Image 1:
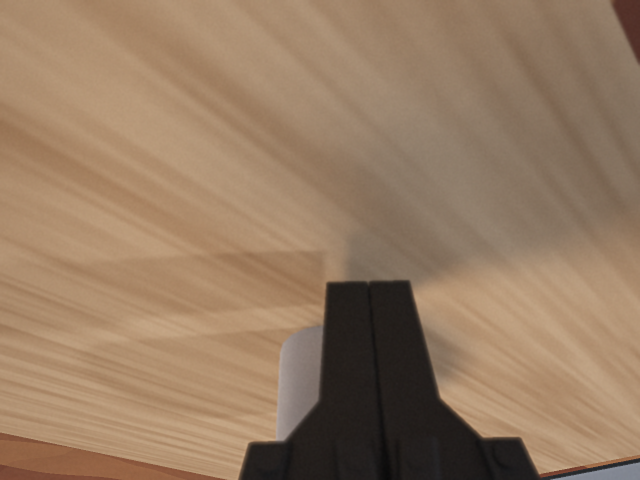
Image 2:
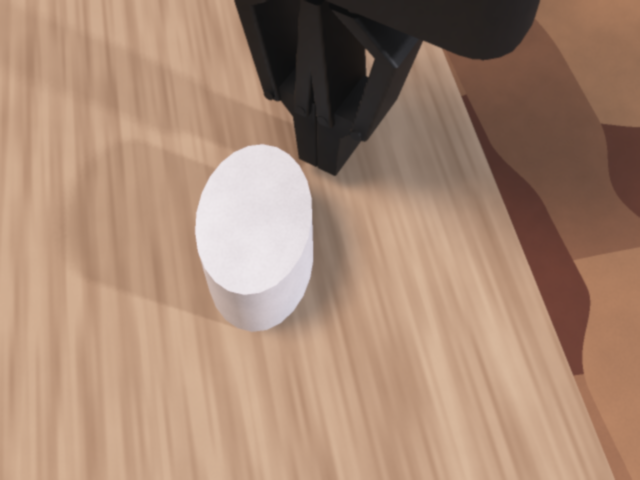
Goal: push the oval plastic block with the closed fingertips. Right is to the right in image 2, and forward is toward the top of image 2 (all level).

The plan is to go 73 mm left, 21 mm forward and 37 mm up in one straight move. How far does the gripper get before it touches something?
All the way
